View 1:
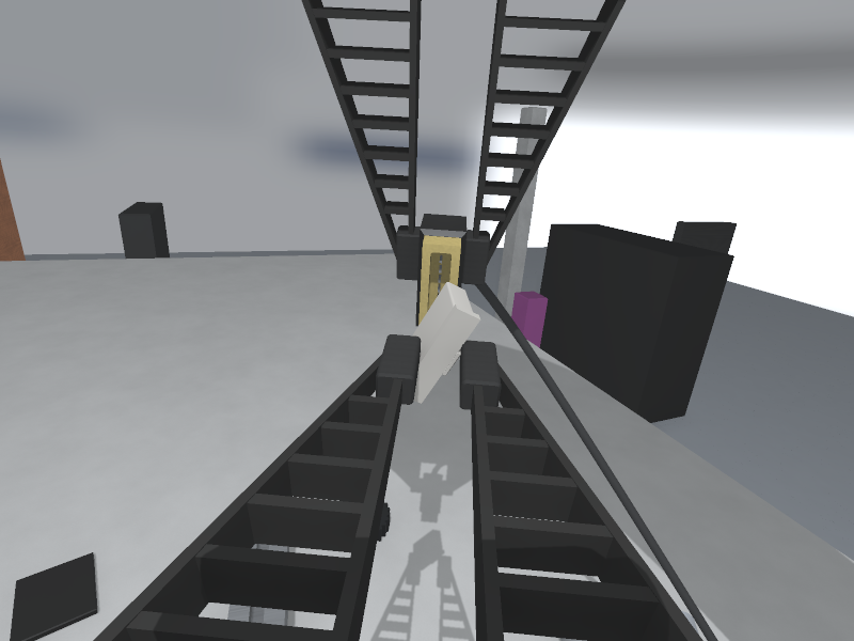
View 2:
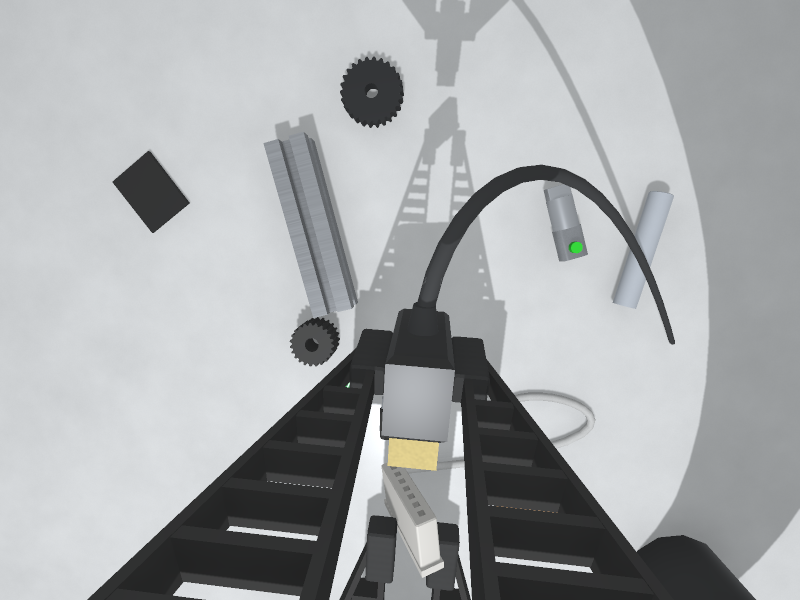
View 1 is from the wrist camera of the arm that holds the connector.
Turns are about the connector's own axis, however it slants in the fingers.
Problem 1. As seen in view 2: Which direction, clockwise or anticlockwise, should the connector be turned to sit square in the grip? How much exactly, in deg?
clockwise, 27°
